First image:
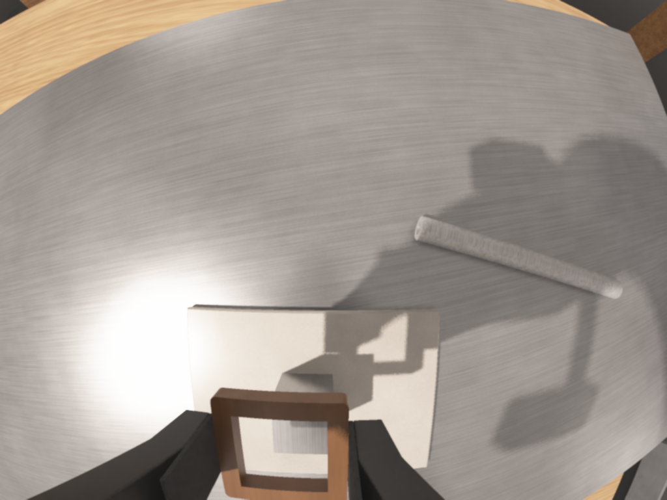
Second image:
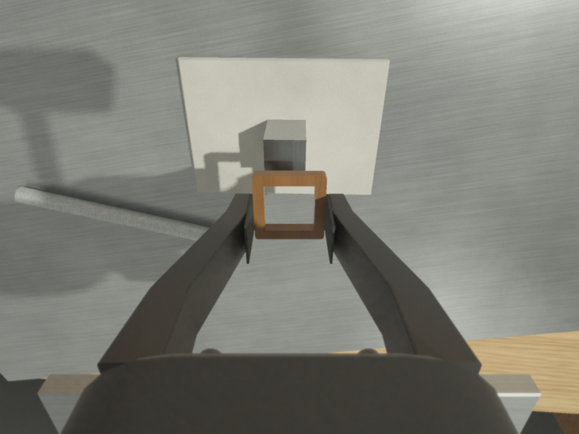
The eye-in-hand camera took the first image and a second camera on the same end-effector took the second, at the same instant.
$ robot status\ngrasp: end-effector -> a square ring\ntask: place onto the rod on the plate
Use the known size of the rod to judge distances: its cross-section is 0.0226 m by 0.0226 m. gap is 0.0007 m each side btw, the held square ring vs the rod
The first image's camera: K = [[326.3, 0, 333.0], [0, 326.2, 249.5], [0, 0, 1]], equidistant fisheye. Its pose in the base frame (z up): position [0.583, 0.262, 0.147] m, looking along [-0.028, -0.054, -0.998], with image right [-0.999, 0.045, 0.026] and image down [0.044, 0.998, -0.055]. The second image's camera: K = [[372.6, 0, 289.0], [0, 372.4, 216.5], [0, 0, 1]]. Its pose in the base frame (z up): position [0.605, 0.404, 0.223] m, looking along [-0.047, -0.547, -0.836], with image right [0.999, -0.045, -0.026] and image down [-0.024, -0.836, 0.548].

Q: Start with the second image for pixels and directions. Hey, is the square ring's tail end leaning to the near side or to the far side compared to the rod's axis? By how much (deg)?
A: Near side, 3 degrees
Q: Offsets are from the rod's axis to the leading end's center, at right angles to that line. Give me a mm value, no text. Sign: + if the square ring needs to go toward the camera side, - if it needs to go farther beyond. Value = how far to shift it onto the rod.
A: 9.7
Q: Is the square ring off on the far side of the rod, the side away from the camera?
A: Yes
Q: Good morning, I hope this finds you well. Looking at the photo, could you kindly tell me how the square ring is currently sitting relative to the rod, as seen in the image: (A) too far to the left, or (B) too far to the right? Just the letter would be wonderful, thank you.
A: B
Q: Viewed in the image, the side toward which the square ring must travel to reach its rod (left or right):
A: Left
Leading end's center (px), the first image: (284, 445)
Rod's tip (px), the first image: (303, 429)
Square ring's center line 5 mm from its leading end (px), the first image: (281, 455)
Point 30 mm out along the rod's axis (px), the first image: (296, 476)
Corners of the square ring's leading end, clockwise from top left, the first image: (217, 386), (348, 392), (346, 490), (231, 483)
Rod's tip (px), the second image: (284, 159)
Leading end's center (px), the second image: (289, 202)
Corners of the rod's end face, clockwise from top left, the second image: (263, 139), (306, 140), (305, 178), (264, 178)
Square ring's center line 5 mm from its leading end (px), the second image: (289, 207)
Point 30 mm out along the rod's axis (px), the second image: (282, 186)
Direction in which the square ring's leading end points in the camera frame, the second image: [0.00, -0.50, 0.87]
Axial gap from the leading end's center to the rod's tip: 28.6 mm
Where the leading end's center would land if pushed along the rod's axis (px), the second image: (290, 176)
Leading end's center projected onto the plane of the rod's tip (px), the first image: (293, 404)
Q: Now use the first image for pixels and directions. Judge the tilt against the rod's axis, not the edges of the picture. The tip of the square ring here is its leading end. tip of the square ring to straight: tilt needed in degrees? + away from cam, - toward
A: +3°
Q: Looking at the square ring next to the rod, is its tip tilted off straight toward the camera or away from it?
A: Its tip is tilted off toward the camera.
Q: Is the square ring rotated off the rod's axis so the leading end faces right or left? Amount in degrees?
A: Right, 1 degree
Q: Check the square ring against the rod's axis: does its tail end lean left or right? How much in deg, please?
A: Left, 1 degree
